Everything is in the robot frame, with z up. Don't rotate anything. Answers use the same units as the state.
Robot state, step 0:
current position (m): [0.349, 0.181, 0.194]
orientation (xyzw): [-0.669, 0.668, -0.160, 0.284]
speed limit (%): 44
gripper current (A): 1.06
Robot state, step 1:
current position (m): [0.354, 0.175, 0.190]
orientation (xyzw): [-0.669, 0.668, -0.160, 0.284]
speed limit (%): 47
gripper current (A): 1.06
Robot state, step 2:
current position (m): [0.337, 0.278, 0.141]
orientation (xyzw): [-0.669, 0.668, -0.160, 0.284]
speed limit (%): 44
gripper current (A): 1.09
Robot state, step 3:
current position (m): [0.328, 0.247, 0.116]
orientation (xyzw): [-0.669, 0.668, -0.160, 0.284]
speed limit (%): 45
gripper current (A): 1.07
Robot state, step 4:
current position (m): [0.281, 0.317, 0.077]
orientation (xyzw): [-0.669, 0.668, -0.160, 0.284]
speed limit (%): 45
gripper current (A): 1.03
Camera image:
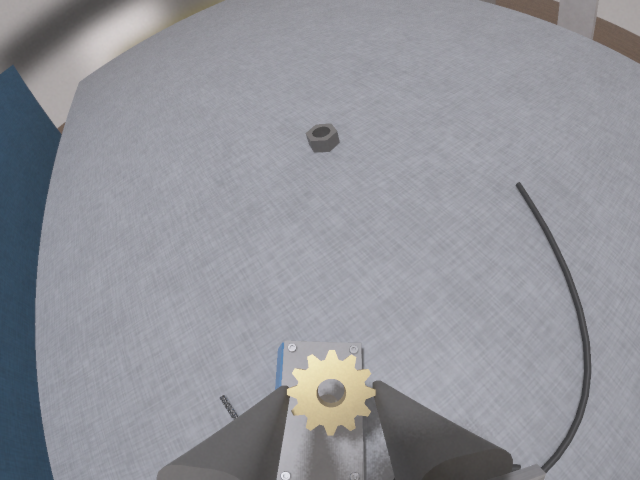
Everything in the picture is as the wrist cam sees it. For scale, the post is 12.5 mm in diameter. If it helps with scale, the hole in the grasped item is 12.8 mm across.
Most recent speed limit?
45%
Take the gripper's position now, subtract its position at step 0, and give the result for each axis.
[-0.068, 0.136, -0.117]
